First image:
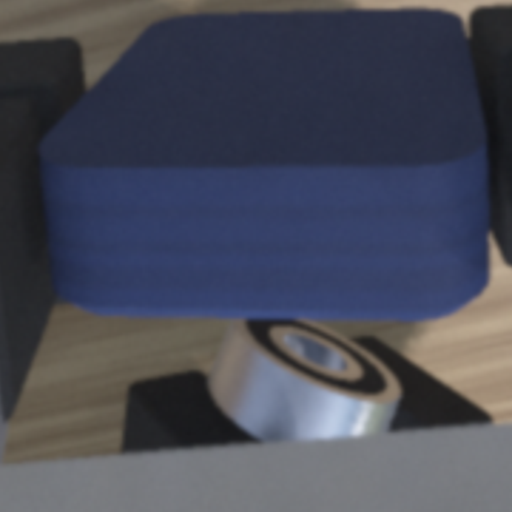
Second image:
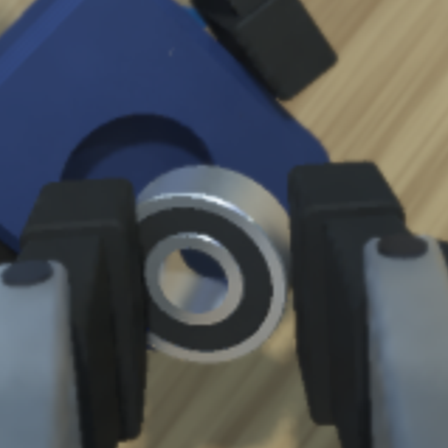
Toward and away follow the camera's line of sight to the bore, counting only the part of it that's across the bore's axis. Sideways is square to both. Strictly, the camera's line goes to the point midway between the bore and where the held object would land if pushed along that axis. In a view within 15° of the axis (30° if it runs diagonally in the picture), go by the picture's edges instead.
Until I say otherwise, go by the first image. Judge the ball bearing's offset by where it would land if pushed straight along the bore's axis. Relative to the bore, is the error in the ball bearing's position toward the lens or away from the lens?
Away from the lens
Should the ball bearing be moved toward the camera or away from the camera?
toward the camera
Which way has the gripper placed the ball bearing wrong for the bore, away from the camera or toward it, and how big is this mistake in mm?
Away from the camera, 2.8 mm.
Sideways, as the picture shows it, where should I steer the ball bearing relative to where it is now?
Further left
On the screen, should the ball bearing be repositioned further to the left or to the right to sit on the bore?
It should be repositioned further to the left.
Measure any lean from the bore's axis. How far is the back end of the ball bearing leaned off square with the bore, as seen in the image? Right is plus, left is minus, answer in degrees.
-26°
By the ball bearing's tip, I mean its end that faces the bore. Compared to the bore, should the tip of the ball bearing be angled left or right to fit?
Left.
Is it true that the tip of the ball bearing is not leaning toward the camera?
Yes
